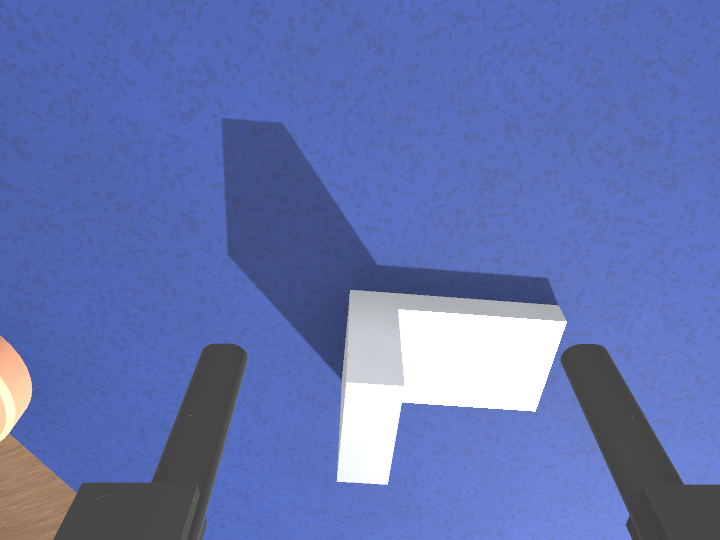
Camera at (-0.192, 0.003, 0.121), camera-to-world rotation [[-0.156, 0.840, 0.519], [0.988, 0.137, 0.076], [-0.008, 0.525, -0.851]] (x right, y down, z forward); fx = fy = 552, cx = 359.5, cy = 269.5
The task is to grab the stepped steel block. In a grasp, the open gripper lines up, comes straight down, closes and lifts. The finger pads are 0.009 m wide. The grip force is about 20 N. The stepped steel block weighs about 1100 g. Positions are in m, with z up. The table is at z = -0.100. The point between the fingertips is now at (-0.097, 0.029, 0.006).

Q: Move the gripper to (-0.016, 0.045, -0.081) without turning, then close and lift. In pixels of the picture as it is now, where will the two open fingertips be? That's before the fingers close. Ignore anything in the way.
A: (305, 368) and (480, 369)

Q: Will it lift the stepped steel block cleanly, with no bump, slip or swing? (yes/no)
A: yes

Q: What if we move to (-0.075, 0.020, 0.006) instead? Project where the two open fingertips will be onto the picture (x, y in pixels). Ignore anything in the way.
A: (215, 408) and (505, 409)

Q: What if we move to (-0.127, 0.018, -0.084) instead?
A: (266, 135) and (488, 135)

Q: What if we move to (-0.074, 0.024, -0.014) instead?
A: (240, 363) and (501, 364)

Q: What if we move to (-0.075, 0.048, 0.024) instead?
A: (306, 468) and (623, 469)
